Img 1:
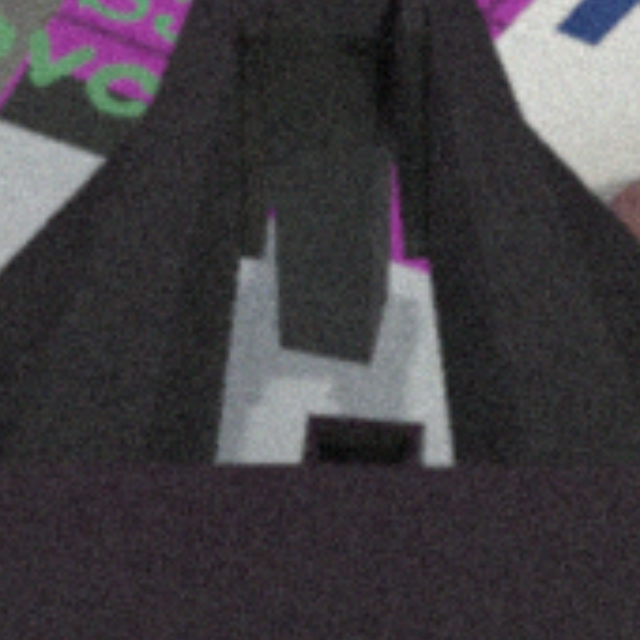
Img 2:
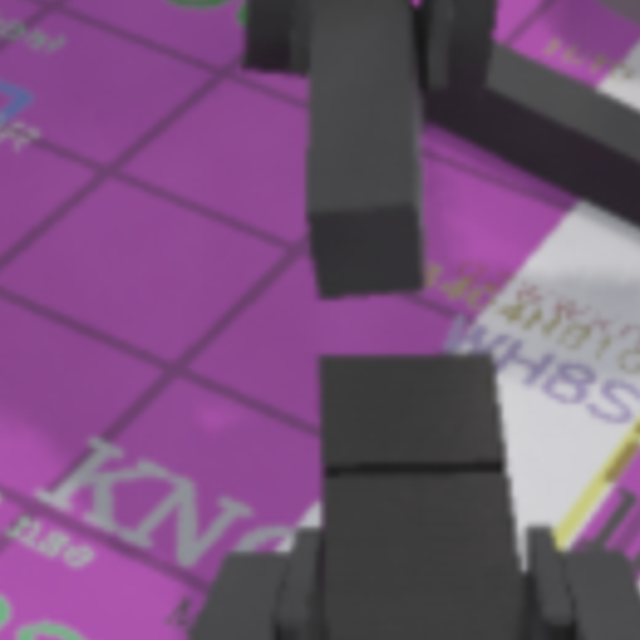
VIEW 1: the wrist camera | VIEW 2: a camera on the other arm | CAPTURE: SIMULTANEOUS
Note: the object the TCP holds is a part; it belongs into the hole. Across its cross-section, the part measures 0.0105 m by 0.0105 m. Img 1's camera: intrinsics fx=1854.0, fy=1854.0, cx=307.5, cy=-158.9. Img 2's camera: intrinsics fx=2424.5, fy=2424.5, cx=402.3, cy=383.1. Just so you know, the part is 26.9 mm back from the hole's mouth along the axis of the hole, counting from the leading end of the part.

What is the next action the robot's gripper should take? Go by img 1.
Roll the part 6° anticlockwise, as seen from its back end. Shift the part 2 mm to the right and 1 mm nearer to the camera. Then slide it straight in.

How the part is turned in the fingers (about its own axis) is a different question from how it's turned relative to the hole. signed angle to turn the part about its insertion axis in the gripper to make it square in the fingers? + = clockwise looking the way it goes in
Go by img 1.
-13°

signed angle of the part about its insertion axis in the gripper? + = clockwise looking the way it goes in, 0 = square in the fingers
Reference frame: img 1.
+13°
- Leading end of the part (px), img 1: (334, 320)
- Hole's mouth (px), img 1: (359, 467)
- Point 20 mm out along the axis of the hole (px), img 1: (356, 364)
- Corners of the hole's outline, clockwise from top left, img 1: (319, 423), (409, 431), (401, 512), (308, 503)
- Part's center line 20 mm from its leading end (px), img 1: (334, 204)
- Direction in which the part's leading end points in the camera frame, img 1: [0.01, 0.78, 0.63]
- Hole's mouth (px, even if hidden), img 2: (405, 421)
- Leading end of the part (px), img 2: (366, 253)
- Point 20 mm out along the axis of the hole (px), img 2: (394, 289)
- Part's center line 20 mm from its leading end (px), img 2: (366, 139)
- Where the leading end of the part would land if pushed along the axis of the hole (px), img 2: (377, 426)
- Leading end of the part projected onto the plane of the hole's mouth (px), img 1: (340, 461)

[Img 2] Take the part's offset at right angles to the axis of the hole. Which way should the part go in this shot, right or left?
It should go right.

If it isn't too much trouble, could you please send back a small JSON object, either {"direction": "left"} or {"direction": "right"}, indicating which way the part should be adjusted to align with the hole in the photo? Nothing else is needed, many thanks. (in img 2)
{"direction": "right"}

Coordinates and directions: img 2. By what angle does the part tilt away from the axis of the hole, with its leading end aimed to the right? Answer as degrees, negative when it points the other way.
-2

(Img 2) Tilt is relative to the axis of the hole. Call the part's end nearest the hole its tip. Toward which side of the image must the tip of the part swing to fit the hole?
Right
